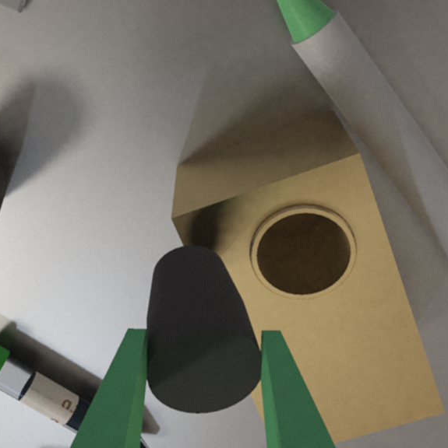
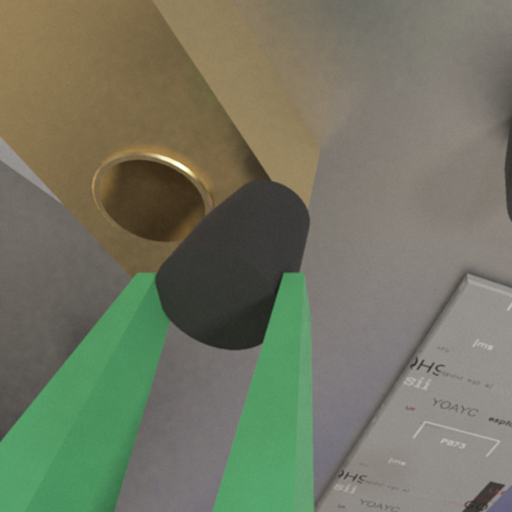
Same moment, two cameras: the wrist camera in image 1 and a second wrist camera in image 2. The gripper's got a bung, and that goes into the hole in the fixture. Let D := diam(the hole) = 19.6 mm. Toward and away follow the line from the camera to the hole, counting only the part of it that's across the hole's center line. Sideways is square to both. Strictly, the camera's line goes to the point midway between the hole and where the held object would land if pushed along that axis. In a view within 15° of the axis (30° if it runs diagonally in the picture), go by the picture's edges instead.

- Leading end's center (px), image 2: (270, 215)

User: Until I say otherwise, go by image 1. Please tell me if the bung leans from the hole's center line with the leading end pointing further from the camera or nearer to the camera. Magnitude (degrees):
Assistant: 8 deg nearer

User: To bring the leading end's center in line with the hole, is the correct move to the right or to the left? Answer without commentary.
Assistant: Right

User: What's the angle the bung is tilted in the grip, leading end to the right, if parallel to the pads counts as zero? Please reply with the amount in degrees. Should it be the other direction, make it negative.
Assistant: -8
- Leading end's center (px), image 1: (189, 275)
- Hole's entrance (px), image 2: (152, 202)
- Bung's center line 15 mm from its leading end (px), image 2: (241, 262)
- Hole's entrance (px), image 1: (303, 254)
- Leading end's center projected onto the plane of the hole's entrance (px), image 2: (276, 196)
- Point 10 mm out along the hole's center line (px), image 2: (136, 236)
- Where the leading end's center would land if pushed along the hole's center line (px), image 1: (189, 260)

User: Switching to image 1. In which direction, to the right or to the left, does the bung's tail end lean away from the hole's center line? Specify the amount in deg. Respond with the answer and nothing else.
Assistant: 7 deg right

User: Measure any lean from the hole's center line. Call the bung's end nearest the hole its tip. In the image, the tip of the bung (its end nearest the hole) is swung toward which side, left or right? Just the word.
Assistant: left
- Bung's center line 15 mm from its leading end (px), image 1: (198, 327)
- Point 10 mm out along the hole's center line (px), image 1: (310, 281)

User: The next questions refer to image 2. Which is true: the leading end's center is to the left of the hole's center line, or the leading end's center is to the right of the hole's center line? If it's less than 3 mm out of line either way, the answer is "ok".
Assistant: Right

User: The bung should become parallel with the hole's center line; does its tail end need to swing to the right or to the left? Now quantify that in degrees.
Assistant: 10 deg right
